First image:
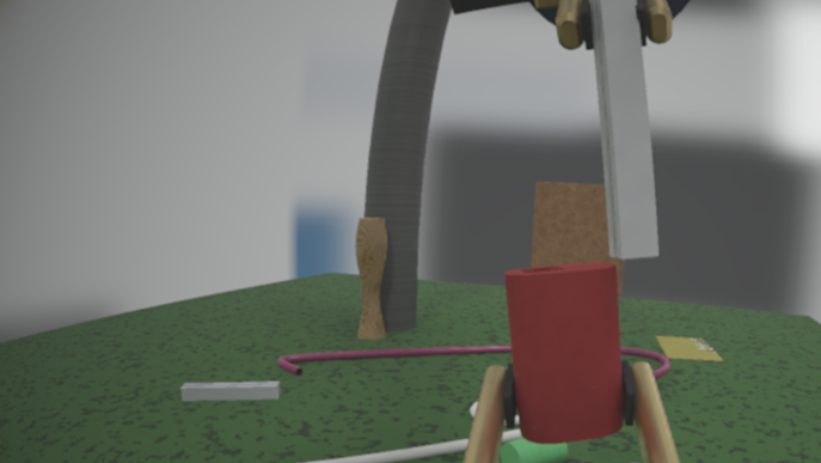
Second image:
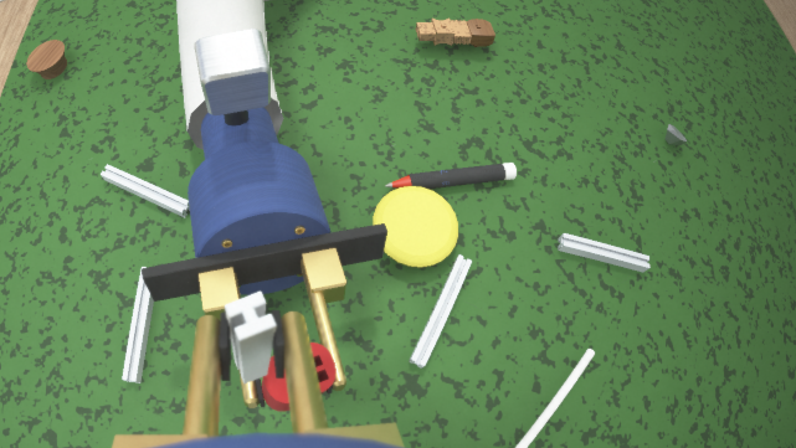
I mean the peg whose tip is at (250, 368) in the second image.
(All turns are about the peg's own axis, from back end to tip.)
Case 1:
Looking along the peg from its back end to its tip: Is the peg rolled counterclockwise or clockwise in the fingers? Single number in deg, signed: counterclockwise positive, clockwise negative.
20

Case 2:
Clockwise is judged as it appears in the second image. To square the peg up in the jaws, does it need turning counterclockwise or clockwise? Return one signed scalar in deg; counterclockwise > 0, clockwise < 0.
-20

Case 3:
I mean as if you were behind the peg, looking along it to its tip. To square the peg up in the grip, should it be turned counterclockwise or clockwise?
Clockwise

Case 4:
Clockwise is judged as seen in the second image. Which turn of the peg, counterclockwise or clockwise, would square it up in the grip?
Clockwise
